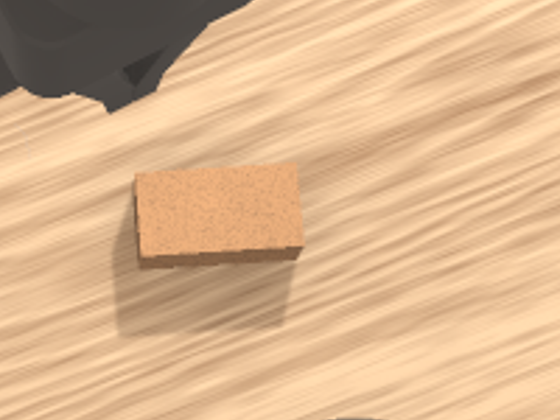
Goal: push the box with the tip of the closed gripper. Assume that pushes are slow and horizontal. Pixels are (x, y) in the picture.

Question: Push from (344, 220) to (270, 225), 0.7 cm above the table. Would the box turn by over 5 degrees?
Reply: No.
